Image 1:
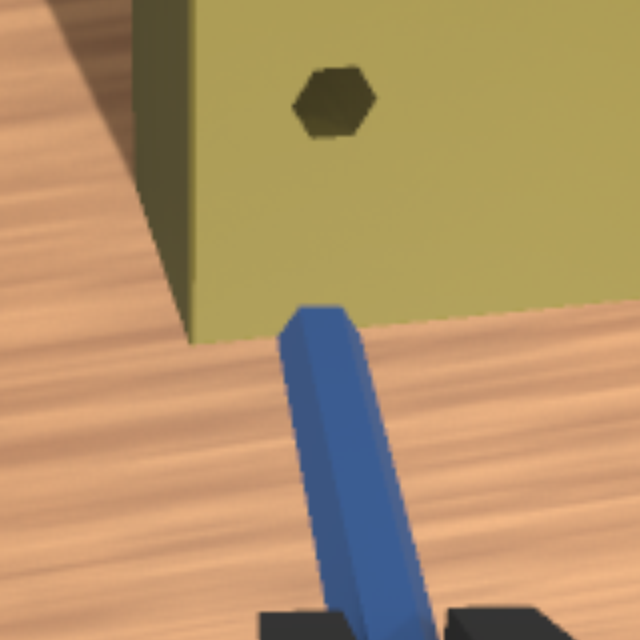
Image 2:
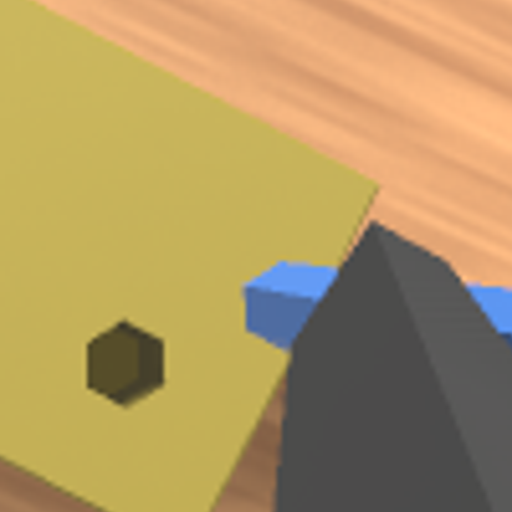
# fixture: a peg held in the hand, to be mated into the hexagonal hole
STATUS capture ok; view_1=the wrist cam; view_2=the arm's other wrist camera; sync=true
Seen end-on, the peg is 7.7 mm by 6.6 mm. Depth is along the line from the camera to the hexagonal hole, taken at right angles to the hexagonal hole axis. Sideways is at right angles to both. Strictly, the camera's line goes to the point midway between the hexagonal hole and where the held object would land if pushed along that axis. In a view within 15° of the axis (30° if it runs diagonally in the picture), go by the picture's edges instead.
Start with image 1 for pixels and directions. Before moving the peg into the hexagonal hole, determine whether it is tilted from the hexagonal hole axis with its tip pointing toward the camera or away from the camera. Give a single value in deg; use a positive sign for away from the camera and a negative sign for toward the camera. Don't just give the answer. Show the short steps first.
If it were straight, the peg would be seen about 37° from end-on
It's seen about 34° from end-on
Its rear end leans 37 - 34 = 3° toward the camera, so its tip points away from the camera
Final answer: 3

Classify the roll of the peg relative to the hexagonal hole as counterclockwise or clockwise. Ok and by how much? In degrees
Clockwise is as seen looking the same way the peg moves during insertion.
0 deg

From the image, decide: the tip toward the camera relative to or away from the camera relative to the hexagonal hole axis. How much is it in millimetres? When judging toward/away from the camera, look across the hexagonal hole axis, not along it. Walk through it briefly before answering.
Tip at (318, 337), hexagonal hole at (334, 103)
Gap along the axis ≈ 26.6 mm
Pushed straight in, it lands at (255, 198)
Its miss has a component of 47.0 px away from the camera
Scale that way ≈ 8.37 px/mm
Offset = 47.0 / 8.37 = 5.6 mm
Final answer: 5.6 mm away

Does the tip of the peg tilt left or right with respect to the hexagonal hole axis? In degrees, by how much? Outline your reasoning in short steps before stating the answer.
Tip at (318, 337)
30 mm back along its center line: (365, 548)
If it were straight, that would be at (416, 548)
The difference has a component of 44.2 px left
At about 13.12 px/mm, that's 44.2 / 13.12 = 3.4 mm
Its rear end leans asin(3.4 / 30) = 7° that way, so its tip points right
Final answer: 7 deg right

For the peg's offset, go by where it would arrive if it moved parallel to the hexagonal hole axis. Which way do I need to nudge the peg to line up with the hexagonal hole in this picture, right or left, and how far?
Right, 11.6 mm

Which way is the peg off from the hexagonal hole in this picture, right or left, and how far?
Left, 11.6 mm
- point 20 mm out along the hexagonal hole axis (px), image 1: (390, 196)
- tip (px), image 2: (282, 305)
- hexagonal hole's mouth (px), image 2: (125, 364)
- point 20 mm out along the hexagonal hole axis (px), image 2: (140, 367)
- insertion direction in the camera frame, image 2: [-0.03, 0.17, 0.98]
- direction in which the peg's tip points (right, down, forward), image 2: [-0.14, 0.10, 0.98]
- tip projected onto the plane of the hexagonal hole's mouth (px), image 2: (243, 310)

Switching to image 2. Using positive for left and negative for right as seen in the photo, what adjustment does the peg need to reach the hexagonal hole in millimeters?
+11.8 mm

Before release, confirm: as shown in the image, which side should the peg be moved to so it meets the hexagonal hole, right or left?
Left

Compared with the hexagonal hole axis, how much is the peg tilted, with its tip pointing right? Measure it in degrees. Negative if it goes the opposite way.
-6

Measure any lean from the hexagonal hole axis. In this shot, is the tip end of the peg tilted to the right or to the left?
It's tilted to the left.
